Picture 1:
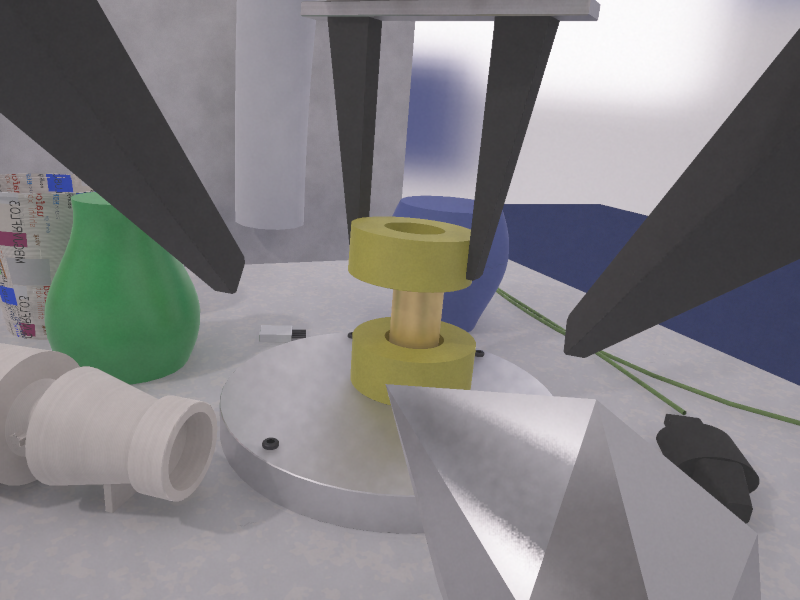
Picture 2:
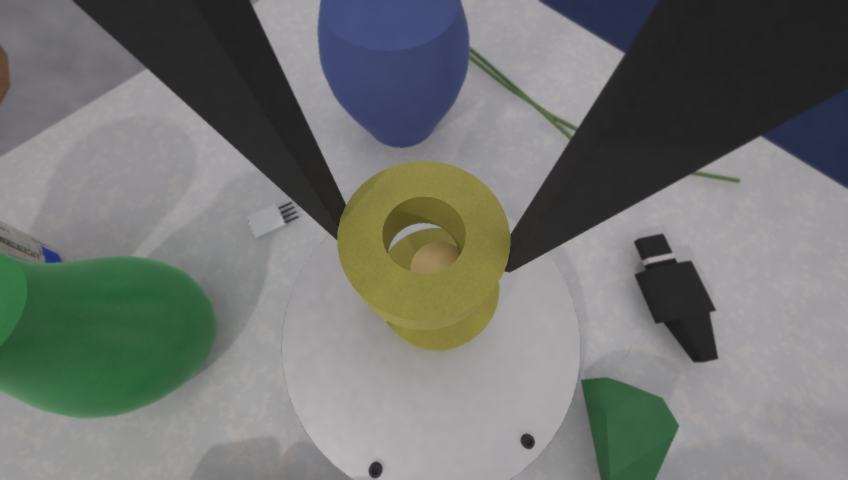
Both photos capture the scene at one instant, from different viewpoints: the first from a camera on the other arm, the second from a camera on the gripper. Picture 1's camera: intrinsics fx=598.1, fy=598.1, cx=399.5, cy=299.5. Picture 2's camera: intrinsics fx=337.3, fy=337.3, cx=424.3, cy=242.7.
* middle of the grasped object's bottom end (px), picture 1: [409, 274]
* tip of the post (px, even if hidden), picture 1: [419, 282]
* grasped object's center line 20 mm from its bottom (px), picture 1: [414, 230]
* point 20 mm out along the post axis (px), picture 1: [423, 237]
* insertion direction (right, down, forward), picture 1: [-0.08, 0.95, 0.31]
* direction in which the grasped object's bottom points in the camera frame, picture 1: [-0.10, 0.95, 0.29]
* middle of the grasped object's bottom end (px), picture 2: [423, 255]
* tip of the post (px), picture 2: [439, 269]
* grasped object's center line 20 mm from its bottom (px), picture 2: [424, 234]
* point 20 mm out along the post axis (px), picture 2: [442, 252]
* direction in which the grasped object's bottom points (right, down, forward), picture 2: [-0.01, 0.37, 0.93]
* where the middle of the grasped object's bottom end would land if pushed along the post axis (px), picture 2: [423, 256]
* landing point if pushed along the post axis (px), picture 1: [409, 277]
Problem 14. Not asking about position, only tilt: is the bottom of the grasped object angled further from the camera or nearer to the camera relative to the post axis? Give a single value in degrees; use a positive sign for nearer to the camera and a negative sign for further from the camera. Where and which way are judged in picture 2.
2
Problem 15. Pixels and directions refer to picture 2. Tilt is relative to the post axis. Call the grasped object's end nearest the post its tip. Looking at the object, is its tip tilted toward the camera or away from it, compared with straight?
toward
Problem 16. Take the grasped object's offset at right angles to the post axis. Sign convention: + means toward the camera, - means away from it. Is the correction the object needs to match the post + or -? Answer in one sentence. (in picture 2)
The correction is +.
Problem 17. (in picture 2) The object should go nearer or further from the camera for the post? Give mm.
Nearer, 4.6 mm.
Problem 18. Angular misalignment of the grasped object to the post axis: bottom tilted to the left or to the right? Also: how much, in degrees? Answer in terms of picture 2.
left, 1°
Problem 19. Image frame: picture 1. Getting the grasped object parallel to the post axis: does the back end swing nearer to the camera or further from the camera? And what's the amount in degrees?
nearer, 1°
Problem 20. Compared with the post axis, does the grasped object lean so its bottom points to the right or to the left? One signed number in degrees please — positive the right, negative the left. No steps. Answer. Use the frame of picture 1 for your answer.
-1
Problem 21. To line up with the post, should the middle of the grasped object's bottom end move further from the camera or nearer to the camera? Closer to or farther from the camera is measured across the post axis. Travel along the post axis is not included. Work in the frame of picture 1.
nearer
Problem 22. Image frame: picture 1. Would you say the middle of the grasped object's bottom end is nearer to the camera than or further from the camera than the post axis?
further
